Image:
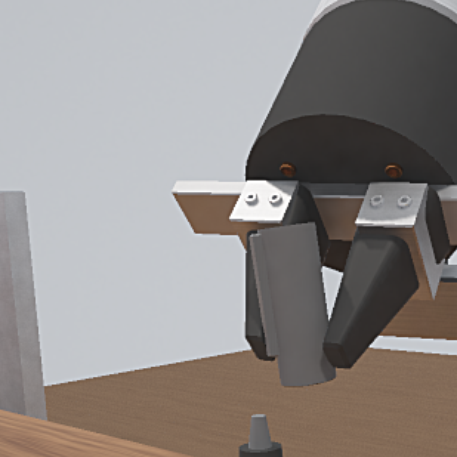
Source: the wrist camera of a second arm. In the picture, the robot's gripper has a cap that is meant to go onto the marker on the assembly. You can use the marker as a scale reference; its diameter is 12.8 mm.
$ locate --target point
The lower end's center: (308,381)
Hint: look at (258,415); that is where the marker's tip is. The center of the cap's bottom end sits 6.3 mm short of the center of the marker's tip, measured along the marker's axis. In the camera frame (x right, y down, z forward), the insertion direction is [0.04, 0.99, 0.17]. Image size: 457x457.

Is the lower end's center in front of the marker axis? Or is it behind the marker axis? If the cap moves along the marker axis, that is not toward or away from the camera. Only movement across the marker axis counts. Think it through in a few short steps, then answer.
Lower end at (308,381), marker at (258,415)
Gap along the axis ≈ 6.3 mm
Pushed straight on, it lands at (309,402)
Its miss has a component of 10.4 px away from the viewer
Scale that way ≈ 0.77 px/mm
Offset = 10.4 / 0.77 = 13.5 mm
Answer: behind

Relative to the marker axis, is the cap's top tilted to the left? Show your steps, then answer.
Lower end at (308,381)
30 mm back along its center line: (293,275)
If it were straight, that would be at (304,274)
The difference has a component of 10.8 px to the left
At about 3.61 px/mm, that's 10.8 / 3.61 = 3.0 mm
Its top leans asin(3.0 / 30) = 6° that way, so its lower end points to the right
Answer: yes

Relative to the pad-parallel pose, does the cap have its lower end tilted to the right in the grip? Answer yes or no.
yes

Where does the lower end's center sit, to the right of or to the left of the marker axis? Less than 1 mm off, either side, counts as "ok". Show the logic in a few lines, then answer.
Lower end at (308,381), marker at (258,415)
Gap along the axis ≈ 6.3 mm
Pushed straight on, it lands at (309,402)
Its miss has a component of 51.8 px to the right
Scale that way ≈ 3.64 px/mm
Offset = 51.8 / 3.64 = 14.2 mm
Answer: right
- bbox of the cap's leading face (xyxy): [281, 375, 336, 387]
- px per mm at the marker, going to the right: 3.8
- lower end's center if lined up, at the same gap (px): (257,392)
